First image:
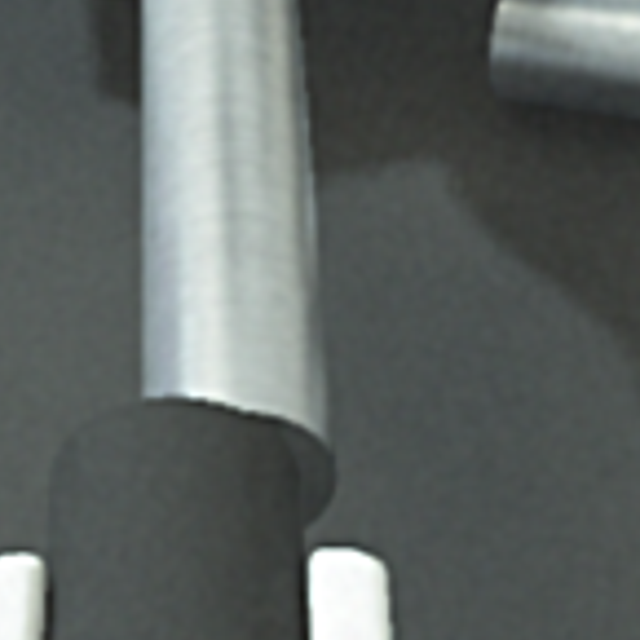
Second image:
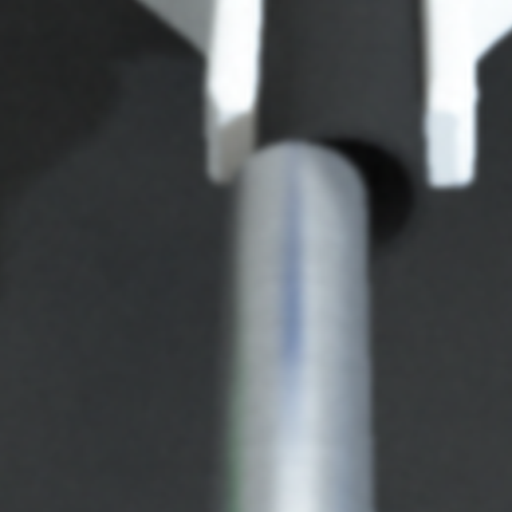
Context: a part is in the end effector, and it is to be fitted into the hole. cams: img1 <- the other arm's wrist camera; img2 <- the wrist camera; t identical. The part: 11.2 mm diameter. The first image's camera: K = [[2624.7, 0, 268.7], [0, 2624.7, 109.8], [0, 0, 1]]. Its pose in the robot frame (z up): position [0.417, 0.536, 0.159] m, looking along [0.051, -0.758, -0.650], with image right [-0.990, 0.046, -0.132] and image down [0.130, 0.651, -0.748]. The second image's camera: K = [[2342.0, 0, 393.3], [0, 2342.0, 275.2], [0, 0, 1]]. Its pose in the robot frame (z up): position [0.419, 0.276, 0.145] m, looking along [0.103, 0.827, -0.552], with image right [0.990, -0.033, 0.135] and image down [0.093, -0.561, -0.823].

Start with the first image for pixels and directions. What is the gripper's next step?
Move the part 3.8 mm left. Then slide it straight in.
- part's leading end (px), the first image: [240, 481]
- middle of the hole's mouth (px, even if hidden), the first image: [174, 482]
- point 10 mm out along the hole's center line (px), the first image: [173, 363]
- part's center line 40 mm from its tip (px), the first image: [223, 69]
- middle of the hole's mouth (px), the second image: [342, 197]
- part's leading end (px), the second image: [295, 201]
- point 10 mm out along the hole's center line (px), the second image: [343, 273]
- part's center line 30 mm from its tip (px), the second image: [292, 450]
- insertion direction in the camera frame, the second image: [-0.02, -0.61, 0.79]
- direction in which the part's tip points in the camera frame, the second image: [-0.02, -0.61, 0.79]
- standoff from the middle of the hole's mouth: 0.2 mm
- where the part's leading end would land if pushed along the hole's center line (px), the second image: [295, 200]
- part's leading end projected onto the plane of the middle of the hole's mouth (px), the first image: [240, 483]
